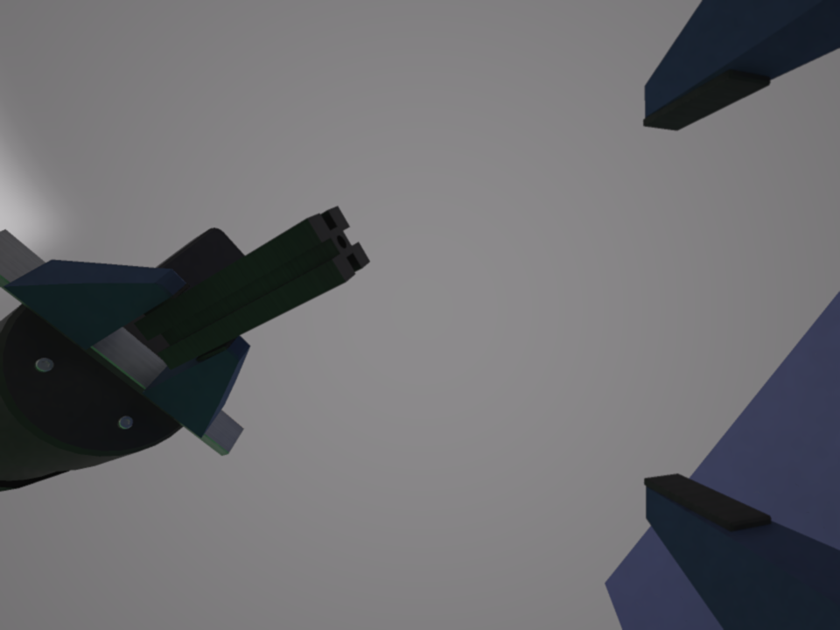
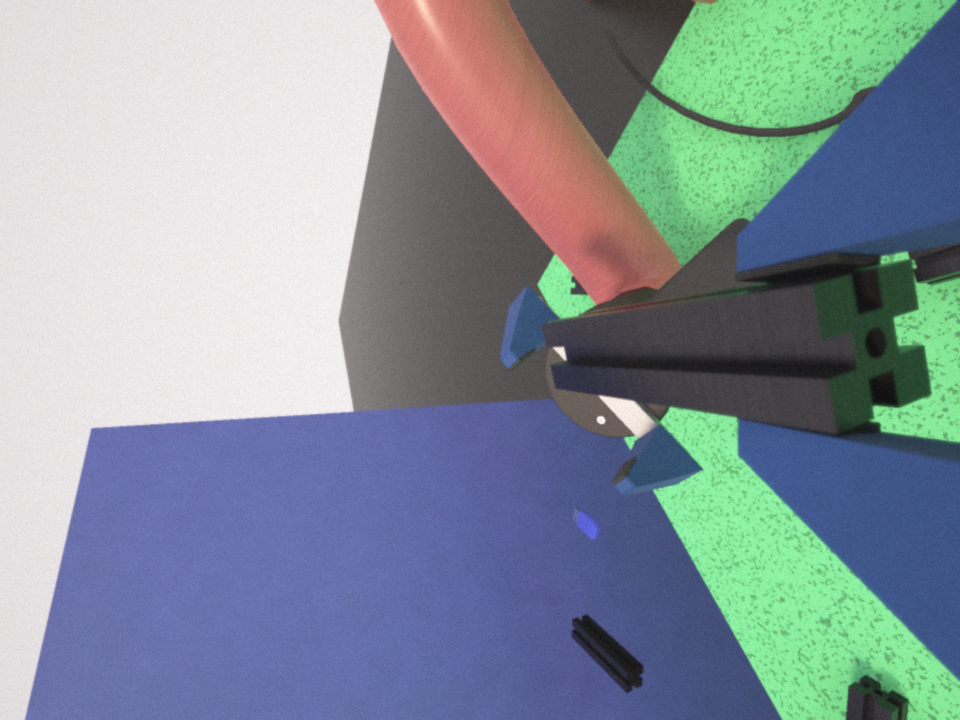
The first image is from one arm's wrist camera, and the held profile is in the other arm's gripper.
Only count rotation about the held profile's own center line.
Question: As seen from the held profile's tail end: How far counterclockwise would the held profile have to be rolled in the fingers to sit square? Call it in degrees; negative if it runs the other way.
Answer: -13
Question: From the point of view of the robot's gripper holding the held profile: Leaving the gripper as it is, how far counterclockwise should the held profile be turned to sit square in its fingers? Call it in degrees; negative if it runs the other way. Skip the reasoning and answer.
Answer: -13
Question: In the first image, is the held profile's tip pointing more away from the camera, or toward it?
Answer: Toward
